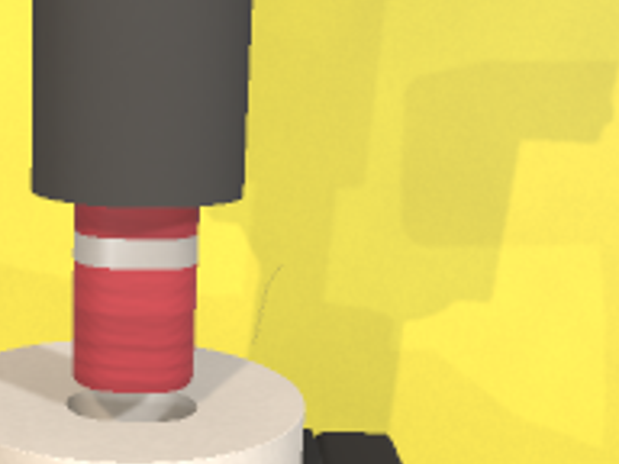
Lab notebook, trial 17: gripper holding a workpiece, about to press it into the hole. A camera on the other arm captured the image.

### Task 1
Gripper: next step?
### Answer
It's lined up and straight, so push it straight in.
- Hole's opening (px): [131, 404]
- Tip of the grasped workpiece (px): [132, 379]
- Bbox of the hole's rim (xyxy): [66, 388, 197, 422]
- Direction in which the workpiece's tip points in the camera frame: [-0.02, 0.98, 0.21]
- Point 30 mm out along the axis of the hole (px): [140, 65]
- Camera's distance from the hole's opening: 10.3 cm
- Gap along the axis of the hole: 2.4 mm
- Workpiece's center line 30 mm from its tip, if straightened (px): [141, 36]
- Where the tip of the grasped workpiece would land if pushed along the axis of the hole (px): [131, 404]
